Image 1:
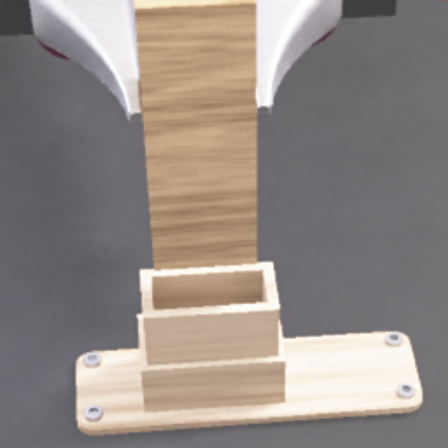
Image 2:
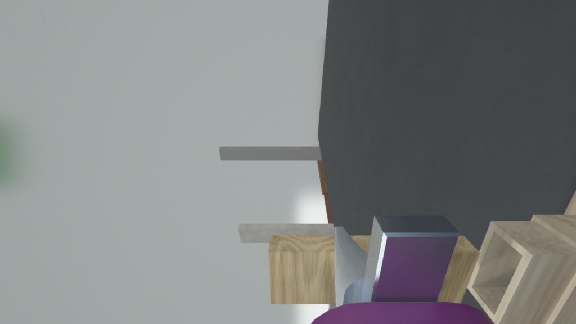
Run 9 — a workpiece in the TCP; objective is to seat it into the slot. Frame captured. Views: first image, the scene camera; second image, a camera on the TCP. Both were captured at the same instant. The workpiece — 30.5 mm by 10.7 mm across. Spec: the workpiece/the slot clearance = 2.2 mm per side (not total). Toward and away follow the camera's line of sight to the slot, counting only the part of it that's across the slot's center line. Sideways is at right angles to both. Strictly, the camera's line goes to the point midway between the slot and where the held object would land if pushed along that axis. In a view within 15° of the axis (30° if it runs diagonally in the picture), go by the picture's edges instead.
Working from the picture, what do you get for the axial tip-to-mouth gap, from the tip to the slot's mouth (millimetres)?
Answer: 14.1 mm
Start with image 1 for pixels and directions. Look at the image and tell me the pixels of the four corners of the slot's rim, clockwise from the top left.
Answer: [150, 276], [263, 269], [268, 302], [153, 310]
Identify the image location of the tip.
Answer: [204, 256]
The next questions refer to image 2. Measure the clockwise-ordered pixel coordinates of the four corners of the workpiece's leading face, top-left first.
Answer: [464, 235], [481, 252], [461, 304], [447, 285]
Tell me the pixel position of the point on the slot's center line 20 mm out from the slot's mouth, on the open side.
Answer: [449, 273]
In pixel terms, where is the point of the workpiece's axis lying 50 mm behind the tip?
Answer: [352, 270]
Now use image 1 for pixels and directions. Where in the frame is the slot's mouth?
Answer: [208, 289]
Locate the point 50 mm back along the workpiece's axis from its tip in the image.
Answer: [199, 116]
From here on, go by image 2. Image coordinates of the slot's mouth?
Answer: [494, 273]
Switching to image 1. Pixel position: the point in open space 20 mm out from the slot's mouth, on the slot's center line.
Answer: [207, 239]
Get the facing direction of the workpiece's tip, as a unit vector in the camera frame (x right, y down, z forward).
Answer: [-0.01, 0.67, 0.74]
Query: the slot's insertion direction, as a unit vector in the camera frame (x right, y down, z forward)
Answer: [-0.01, 0.67, 0.74]
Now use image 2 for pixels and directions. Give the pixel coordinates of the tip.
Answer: [462, 270]
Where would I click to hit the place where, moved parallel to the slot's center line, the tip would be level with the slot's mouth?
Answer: [493, 270]
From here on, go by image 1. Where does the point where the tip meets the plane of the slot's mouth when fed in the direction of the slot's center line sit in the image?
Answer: [205, 291]
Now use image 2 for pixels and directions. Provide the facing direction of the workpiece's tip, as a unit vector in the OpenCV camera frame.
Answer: [1.00, 0.00, 0.00]
